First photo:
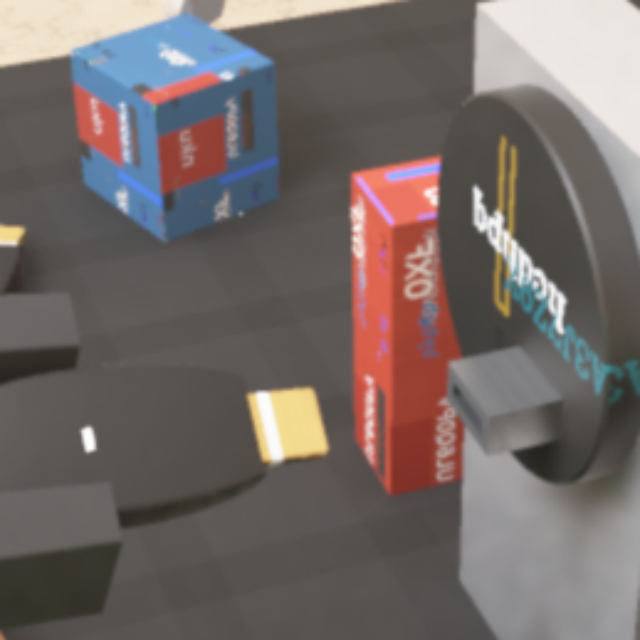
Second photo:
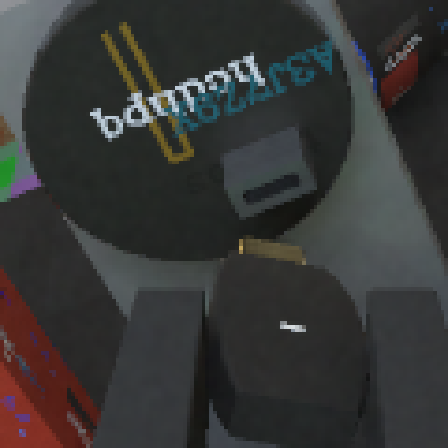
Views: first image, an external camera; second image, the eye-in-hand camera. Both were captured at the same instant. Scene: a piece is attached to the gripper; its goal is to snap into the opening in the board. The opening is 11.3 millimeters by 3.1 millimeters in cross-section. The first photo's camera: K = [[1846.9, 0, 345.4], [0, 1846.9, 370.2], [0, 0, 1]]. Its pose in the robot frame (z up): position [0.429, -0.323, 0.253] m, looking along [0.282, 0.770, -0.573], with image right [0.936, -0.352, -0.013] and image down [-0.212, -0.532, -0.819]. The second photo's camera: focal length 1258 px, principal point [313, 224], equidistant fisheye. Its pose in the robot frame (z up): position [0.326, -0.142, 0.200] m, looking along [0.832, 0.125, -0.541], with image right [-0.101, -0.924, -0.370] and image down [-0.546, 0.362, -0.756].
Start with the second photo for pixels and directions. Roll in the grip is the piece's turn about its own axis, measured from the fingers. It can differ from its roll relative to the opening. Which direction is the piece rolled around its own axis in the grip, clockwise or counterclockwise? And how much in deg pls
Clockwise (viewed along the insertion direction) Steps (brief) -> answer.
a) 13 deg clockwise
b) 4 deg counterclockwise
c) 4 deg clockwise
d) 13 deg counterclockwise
Across its tip, its midline runs from [241, 243] to [301, 255]
Square in the fingers, that would run from [240, 249] to [302, 248]
So it's rolled about 13° clockwise
=> a
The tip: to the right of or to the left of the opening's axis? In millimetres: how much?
1.4 mm left
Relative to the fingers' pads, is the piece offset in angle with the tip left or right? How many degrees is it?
4 deg left
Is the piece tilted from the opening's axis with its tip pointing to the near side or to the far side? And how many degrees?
10 deg to the far side
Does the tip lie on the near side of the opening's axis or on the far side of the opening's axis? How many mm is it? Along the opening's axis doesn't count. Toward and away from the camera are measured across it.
3.5 mm to the near side
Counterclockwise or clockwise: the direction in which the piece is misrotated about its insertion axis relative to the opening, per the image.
clockwise
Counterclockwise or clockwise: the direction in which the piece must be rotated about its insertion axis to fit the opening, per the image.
counterclockwise
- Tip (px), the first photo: [317, 423]
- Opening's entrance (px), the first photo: [467, 408]
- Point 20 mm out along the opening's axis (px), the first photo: [349, 436]
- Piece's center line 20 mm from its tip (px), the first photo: [195, 437]
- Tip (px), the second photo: [271, 249]
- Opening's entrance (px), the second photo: [271, 188]
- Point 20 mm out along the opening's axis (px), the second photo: [279, 248]
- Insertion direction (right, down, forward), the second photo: [-0.10, -0.55, 0.83]
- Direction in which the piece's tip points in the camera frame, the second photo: [-0.08, -0.39, 0.92]
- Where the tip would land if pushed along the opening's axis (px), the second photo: [261, 174]
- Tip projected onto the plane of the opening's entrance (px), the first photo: [467, 388]
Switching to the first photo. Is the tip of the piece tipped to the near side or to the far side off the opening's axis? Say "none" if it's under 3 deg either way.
Far side
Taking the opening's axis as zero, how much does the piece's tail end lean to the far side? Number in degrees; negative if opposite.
-8
